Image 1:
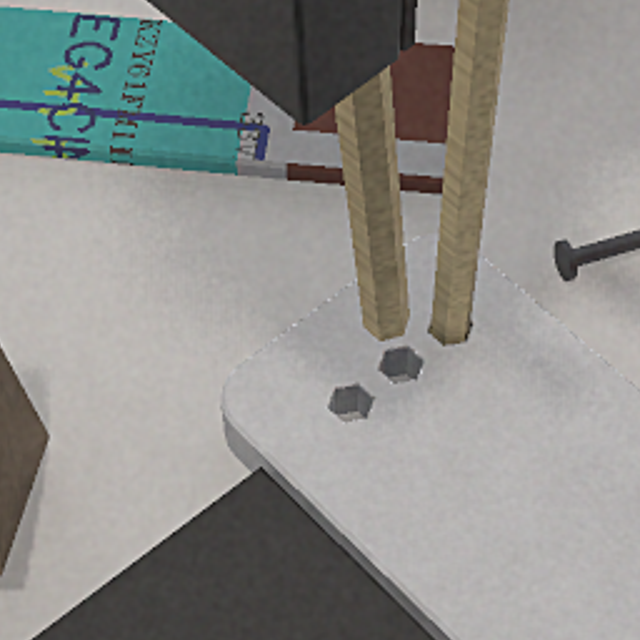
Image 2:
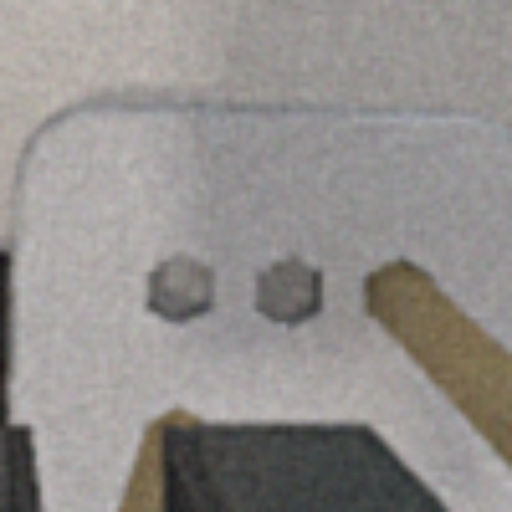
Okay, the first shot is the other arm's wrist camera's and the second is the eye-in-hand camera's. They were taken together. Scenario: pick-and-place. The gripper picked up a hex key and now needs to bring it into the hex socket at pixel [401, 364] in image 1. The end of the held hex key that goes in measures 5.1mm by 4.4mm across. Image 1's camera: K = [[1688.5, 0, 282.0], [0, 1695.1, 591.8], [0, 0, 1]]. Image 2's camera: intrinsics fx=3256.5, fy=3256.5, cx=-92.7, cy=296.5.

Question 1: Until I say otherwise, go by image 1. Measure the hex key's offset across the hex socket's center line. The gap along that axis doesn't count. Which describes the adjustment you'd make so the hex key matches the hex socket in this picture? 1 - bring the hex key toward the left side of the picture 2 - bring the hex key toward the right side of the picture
2
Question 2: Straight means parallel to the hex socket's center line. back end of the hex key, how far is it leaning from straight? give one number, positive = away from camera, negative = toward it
-5°
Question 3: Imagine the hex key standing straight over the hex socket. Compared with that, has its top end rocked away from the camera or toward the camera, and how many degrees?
Toward the camera, 5 degrees.
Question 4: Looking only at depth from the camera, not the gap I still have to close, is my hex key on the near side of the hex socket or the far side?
It's on the near side.
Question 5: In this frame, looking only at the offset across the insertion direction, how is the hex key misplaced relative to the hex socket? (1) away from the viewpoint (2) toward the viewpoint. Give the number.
2
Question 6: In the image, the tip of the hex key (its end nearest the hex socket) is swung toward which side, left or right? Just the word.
right
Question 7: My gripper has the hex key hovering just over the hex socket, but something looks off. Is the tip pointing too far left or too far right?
Too far right.
